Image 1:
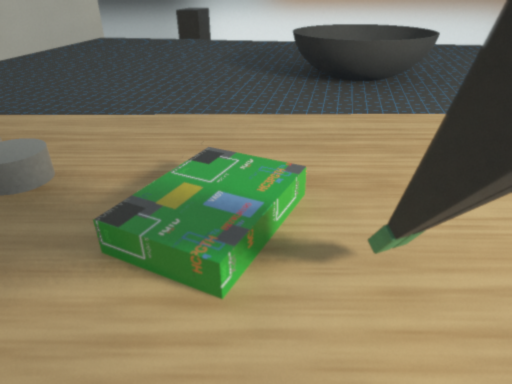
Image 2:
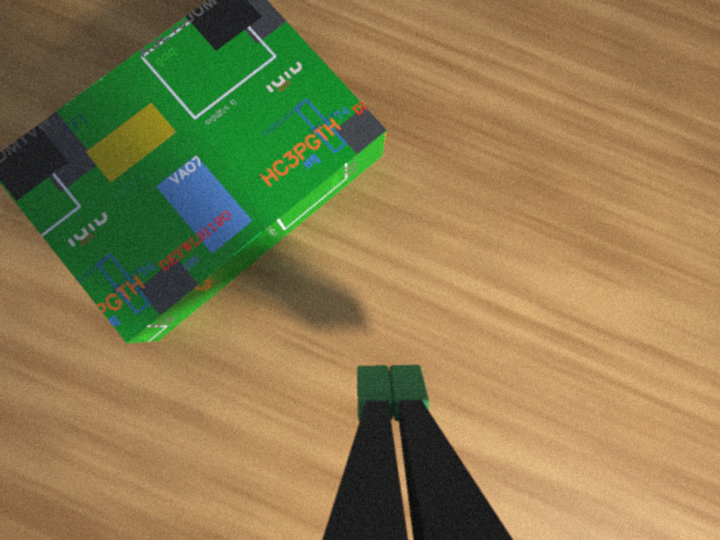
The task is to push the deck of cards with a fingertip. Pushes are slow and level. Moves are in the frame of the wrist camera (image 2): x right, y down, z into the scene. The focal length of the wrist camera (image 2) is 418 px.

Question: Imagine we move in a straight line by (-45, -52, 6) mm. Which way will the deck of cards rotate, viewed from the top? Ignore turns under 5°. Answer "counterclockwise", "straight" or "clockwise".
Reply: straight
